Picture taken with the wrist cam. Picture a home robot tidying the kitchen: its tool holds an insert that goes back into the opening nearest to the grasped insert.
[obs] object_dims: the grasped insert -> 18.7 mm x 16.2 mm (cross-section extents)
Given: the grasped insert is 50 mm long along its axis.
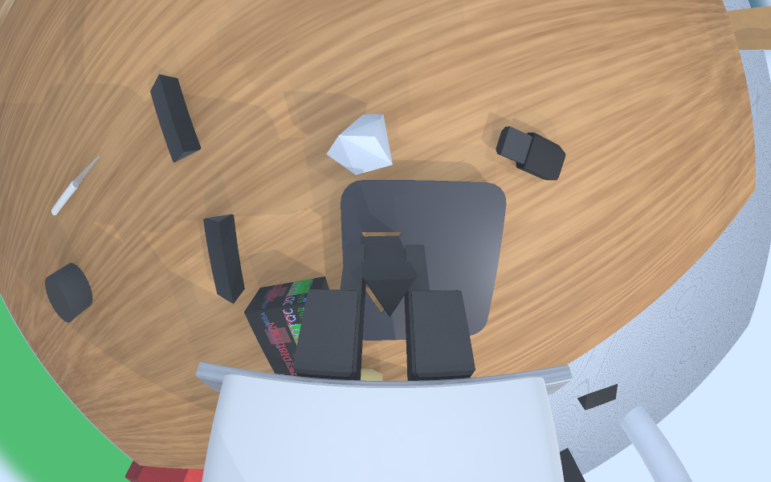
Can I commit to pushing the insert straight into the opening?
No. Tilt the insert's tail end 3° to the left, pivoting on its tip. Shift the insert 1.2 mm to the right. Then slide it straight in.
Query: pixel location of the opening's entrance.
[381, 243]
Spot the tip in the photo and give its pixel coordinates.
[379, 246]
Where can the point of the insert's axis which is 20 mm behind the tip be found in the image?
[382, 260]
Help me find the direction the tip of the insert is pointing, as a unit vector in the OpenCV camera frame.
[-0.09, -0.30, 0.95]
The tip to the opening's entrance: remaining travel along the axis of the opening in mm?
2.6 mm
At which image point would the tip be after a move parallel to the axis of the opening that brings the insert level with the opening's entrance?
[379, 244]
